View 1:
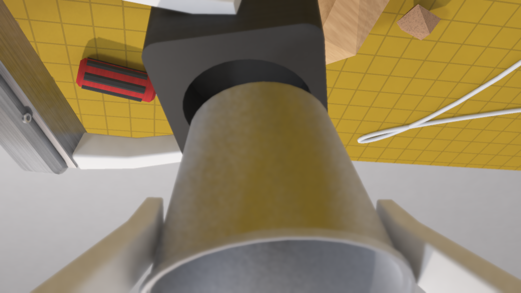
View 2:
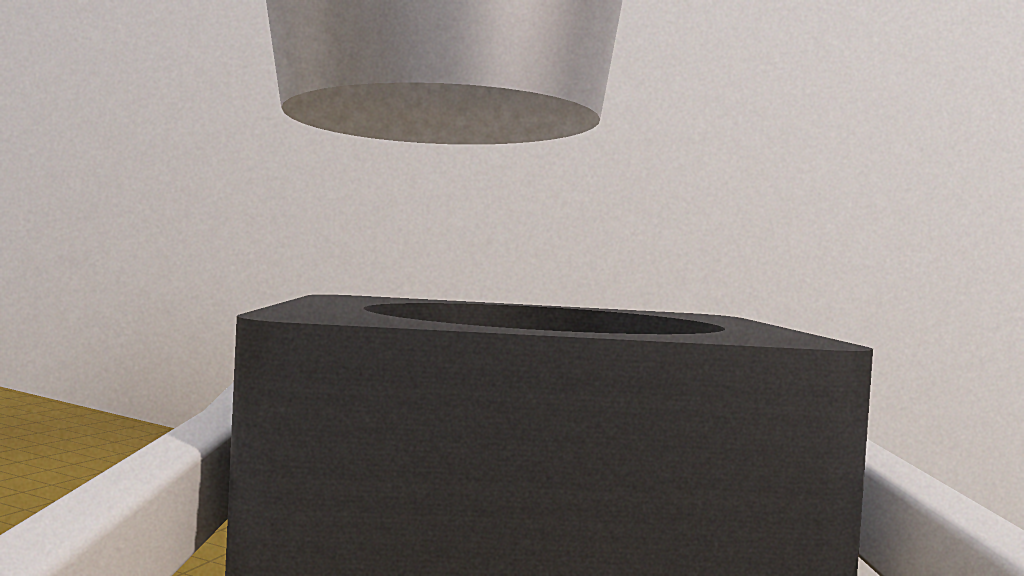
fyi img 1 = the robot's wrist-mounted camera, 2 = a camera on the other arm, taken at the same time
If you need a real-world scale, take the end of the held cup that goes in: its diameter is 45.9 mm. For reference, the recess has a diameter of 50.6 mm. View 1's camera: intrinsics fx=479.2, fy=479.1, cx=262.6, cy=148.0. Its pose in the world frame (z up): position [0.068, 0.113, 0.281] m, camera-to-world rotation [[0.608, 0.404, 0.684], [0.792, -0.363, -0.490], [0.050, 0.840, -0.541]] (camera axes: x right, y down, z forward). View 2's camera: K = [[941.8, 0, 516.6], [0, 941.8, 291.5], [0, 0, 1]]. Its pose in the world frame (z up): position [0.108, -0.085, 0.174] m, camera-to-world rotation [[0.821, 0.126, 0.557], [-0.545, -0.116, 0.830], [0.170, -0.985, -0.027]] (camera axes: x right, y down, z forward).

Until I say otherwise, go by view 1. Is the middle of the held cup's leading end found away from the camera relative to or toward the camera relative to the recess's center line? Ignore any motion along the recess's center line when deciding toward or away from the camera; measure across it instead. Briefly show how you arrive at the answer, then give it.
View 1: leading end at [260, 135], recess at [248, 109]
View 2: leading end at [442, 118], recess at [543, 316]
Let g be the gap along the axis, d the offset away from view 1's camera, and s the offset to the right in view 1
s ≈ 4.1 mm
In view 1 it looks 8.5 mm out along the axis: 0.72 g + 0.69 d - 0.01 s = 8.5
In view 2 it looks -16.3 mm across the axis (right is positive): 1.0 d + 0.04 s = -16.3
Solving: g = 27.6 mm, d = -16.5 mm
Answer: Toward

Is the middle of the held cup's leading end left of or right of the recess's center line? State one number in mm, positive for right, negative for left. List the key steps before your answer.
Leading end at [260, 135], recess at [248, 109]
Gap along the axis ≈ 27.8 mm
Pushed straight in, it lands at [258, 77]
Its miss has a component of 10.9 px right
Scale that way ≈ 2.66 px/mm
Offset = 10.9 / 2.66 = 4.1 mm
Answer: 4.1

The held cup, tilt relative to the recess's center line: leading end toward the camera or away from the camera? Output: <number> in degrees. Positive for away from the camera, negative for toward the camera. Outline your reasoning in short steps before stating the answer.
If it were straight, the held cup would be seen about 49° from end-on
It's seen about 47° from end-on
Its back end leans 49 - 47 = 2° toward the camera, so its leading end points away from the camera
Answer: 2
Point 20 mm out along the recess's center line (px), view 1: [248, 149]
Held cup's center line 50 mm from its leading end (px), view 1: [274, 278]
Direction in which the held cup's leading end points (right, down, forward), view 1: [-0.07, -0.75, 0.66]
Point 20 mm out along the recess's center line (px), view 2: [551, 175]
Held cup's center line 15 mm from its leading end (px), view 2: [445, 16]
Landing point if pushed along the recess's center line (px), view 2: [432, 308]

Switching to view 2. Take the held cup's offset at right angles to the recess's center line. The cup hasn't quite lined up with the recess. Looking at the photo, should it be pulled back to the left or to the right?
It should be pulled back to the right.

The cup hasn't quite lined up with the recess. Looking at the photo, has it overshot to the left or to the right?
It has overshot to the left.
